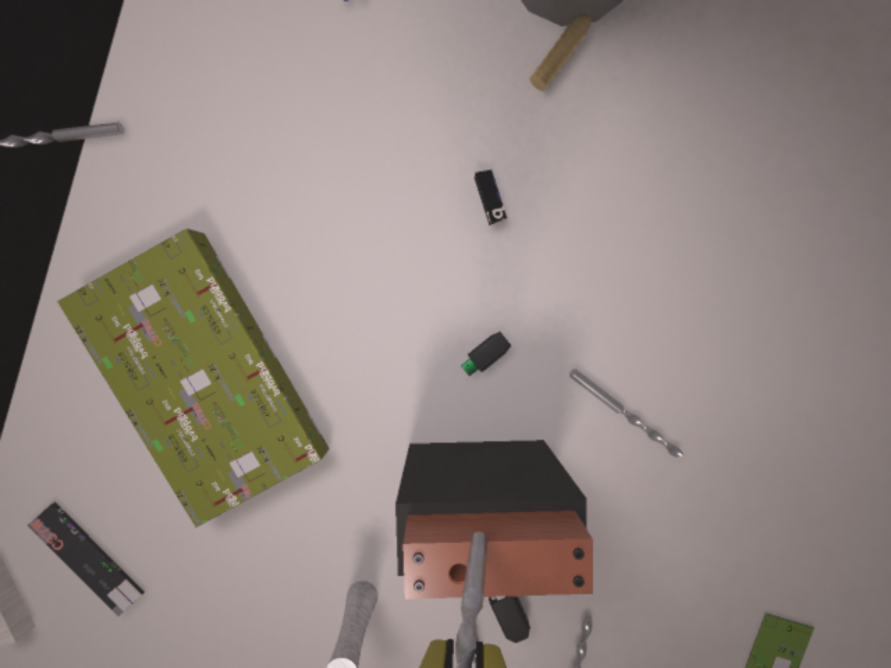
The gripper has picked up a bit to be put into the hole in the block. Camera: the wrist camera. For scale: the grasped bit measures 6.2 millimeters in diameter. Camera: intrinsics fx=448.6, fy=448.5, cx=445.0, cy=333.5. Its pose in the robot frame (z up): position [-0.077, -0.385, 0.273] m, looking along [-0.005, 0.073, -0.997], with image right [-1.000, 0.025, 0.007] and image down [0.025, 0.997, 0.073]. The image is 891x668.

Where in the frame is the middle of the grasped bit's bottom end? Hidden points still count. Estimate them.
(479, 539)

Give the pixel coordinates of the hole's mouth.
(459, 573)

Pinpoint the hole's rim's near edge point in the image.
(458, 564)

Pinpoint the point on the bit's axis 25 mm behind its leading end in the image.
(475, 576)

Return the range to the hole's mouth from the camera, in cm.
19.0 cm

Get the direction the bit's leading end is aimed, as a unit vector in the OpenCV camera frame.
[0.13, -0.01, 0.99]

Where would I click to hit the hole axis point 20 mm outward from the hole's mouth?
(461, 610)

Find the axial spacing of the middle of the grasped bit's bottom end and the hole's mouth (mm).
1.7 mm

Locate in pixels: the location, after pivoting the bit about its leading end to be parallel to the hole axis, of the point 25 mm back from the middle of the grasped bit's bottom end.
(485, 582)

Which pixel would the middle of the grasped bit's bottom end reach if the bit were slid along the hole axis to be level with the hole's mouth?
(478, 537)

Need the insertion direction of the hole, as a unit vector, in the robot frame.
[0.00, 0.00, -1.00]

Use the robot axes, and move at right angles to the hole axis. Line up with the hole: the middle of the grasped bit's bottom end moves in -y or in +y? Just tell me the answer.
+y

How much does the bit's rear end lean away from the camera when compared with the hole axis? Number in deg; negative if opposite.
-4

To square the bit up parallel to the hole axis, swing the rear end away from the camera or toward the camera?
away

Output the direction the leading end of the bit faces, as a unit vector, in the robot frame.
[-0.13, 0.06, -0.99]

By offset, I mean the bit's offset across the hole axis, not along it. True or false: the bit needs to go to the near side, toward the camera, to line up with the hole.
False

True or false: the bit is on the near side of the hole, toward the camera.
True
